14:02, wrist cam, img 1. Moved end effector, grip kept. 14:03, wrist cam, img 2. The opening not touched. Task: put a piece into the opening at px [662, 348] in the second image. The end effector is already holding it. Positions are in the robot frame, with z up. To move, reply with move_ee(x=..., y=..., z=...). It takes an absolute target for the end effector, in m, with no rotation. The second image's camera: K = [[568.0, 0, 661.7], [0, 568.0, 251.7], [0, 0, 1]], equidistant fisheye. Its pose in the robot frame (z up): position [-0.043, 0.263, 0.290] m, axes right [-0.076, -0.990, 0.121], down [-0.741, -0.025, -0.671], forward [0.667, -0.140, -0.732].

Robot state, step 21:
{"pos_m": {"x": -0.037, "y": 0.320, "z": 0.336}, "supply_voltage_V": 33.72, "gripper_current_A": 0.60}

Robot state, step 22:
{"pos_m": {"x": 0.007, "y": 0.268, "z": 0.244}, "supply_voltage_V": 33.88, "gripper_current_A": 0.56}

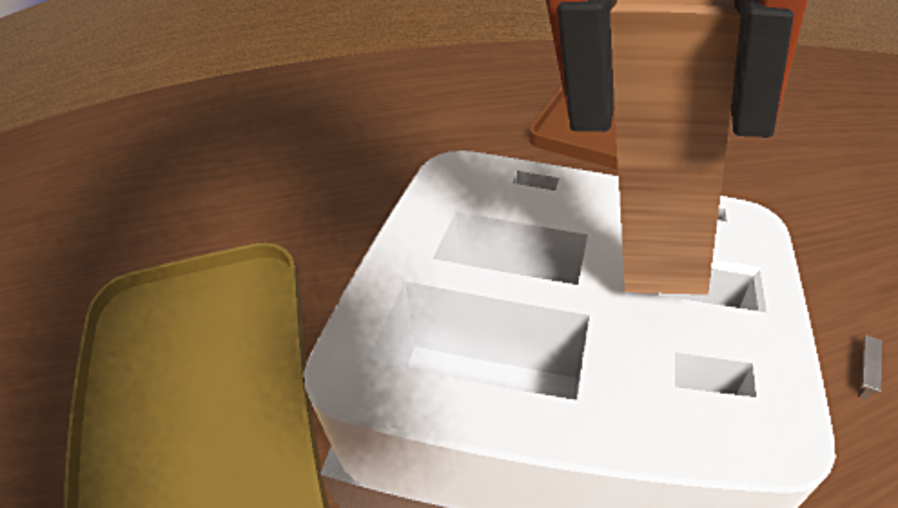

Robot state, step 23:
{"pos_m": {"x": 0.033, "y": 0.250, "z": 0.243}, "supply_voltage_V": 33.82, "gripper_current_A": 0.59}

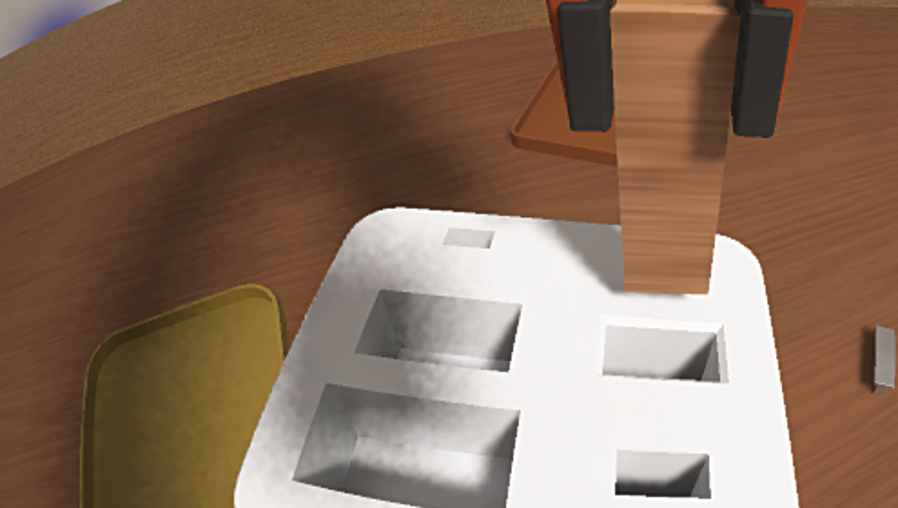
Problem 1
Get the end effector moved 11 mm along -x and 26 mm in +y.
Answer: move_ee(x=0.022, y=0.276, z=0.243)
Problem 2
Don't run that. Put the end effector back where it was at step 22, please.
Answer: move_ee(x=0.007, y=0.268, z=0.244)
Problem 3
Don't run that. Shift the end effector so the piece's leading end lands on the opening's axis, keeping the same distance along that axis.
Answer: move_ee(x=0.020, y=0.251, z=0.244)
